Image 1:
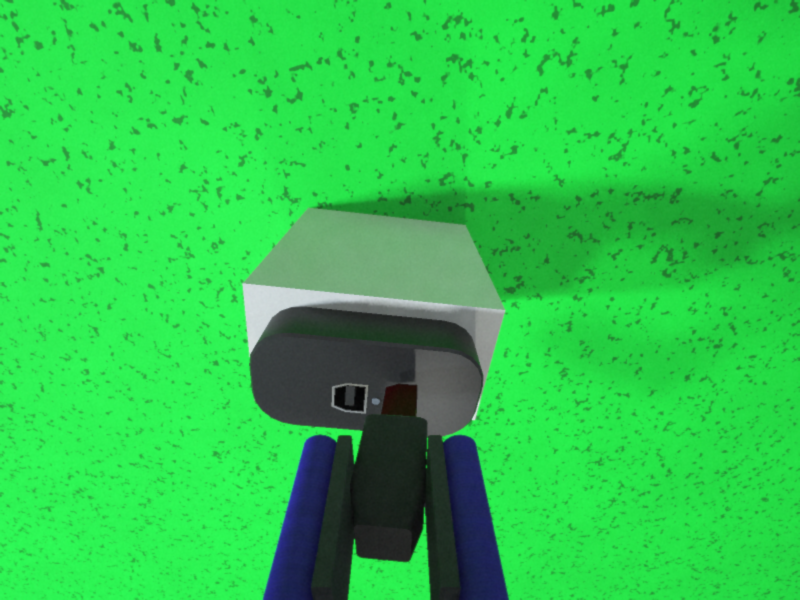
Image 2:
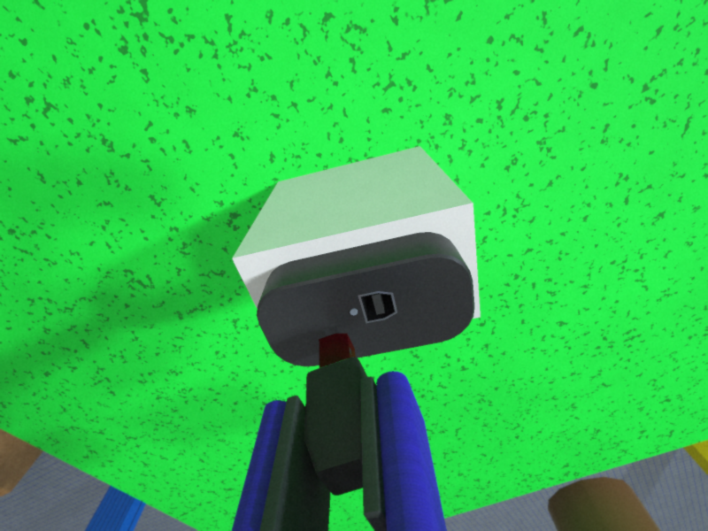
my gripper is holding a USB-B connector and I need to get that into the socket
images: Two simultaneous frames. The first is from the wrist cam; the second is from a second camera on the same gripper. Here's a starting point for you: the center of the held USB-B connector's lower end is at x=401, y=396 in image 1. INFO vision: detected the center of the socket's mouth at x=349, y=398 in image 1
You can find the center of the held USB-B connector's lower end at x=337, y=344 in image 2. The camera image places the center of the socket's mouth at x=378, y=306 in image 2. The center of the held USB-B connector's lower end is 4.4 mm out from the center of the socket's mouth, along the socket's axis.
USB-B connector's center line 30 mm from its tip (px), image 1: x=385, y=521
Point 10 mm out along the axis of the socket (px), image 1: x=343, y=428
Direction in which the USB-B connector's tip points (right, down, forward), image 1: [0.09, -0.46, 0.88]
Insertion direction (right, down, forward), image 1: [0.01, -0.47, 0.88]
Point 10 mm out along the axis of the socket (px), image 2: x=382, y=332
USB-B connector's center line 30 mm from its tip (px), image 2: x=346, y=457
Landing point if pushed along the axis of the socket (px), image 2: x=338, y=332
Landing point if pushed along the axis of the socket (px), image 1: x=401, y=383

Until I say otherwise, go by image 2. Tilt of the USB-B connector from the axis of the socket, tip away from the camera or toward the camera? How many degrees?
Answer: Away, 1 degree

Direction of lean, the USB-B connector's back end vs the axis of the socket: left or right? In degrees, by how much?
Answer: Right, 5 degrees

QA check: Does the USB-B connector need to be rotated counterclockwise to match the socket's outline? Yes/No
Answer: No

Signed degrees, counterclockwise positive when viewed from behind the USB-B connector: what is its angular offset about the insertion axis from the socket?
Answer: +6

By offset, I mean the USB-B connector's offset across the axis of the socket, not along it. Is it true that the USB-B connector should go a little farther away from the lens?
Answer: No

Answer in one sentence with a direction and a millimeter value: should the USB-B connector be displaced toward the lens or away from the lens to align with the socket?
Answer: It should be displaced 8 mm toward the lens.
